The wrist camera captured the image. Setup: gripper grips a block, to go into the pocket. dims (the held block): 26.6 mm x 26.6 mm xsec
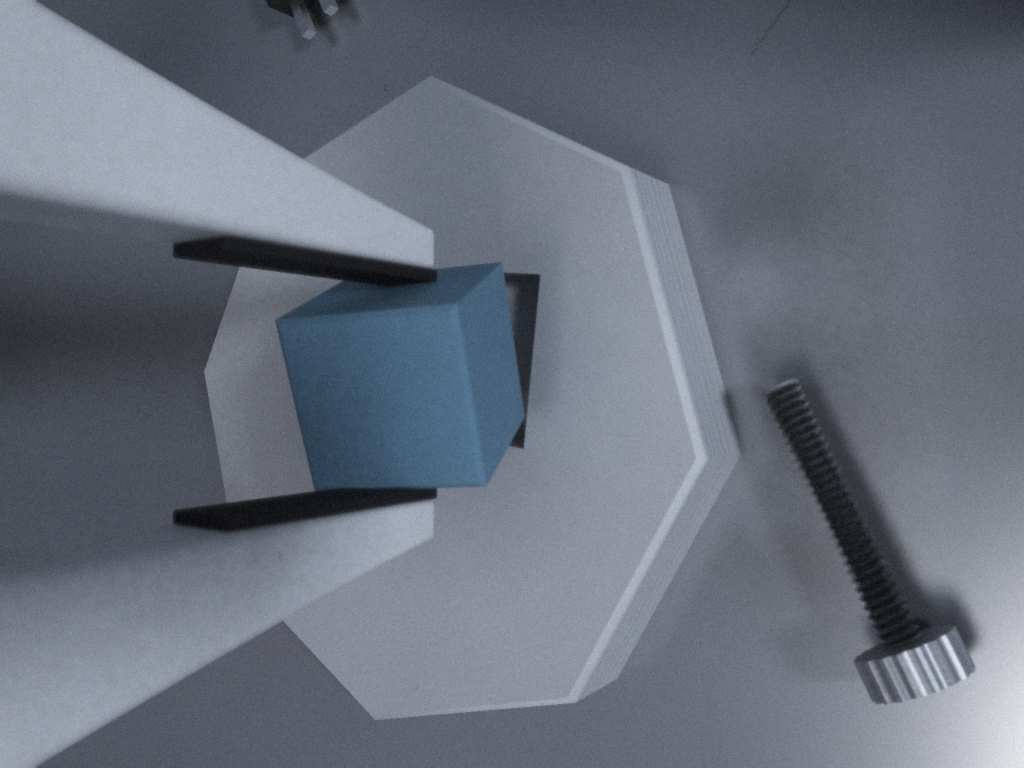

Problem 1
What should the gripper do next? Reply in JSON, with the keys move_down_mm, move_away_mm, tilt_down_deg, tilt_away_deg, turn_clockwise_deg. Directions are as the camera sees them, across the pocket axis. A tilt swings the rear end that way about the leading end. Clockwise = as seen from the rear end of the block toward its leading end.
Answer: {"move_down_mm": 1.2, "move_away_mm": 2.2, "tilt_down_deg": -18, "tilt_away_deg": 23, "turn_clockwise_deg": 7}
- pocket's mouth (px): (463, 353)
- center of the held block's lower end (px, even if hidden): (438, 346)
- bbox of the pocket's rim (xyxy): [395, 267, 540, 449]
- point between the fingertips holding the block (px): (412, 384)
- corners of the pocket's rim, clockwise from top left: (409, 267), (540, 274), (523, 449), (395, 424)
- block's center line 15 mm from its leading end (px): (410, 374)
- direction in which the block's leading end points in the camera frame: [0.21, -0.33, 0.92]
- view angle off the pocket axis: 39 deg
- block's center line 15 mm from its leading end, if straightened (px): (376, 342)
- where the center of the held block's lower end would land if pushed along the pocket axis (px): (473, 348)
